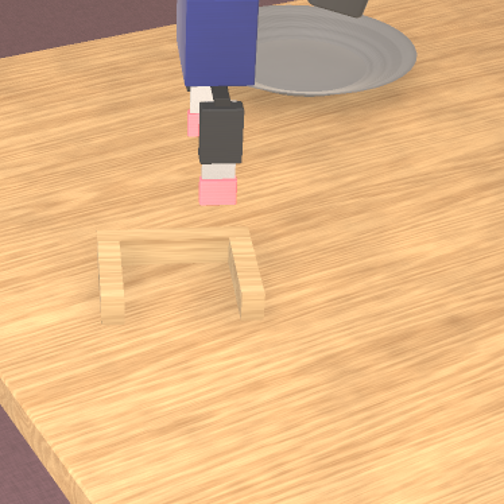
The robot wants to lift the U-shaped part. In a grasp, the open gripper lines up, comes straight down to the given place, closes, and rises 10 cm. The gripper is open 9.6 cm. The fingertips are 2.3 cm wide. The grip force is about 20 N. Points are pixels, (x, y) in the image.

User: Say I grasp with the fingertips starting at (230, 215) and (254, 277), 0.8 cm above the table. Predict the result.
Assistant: A finger hits the U-shaped part on the way in.
